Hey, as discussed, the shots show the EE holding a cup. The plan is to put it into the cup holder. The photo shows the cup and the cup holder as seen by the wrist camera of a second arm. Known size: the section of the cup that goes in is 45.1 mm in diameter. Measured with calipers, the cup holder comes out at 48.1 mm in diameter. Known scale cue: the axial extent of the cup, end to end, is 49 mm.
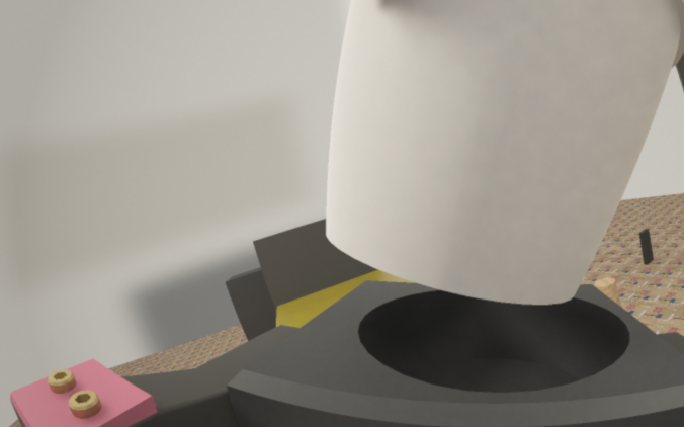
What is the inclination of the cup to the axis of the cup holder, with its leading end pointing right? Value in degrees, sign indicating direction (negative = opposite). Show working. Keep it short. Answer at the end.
Leading end at (451, 257)
30 mm back along its center line: (493, 98)
If it were straight, that would be at (455, 93)
The difference has a component of 38.2 px right
At about 5.46 px/mm, that's 38.2 / 5.46 = 7.0 mm
Its rear end leans asin(7.0 / 30) = 13° that way, so its leading end points left
Final answer: -13

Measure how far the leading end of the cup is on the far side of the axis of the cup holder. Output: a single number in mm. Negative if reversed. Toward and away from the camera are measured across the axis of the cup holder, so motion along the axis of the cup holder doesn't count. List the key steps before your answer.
Leading end at (451, 257), cup holder at (494, 321)
Gap along the axis ≈ 11.3 mm
Pushed straight in, it lands at (451, 316)
Its miss has a component of 4.1 px away from the camera
Scale that way ≈ 1.86 px/mm
Offset = 4.1 / 1.86 = 2.2 mm
Final answer: 2.2

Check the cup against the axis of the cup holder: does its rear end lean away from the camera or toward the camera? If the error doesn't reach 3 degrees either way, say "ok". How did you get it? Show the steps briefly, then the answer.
If it were straight, the cup would be seen about 80° from end-on
It's seen about 80° from end-on
Its rear end leans 80 - 80 = 0°
Final answer: ok
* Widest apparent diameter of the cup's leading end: 255 px
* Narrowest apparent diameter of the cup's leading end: 50 px
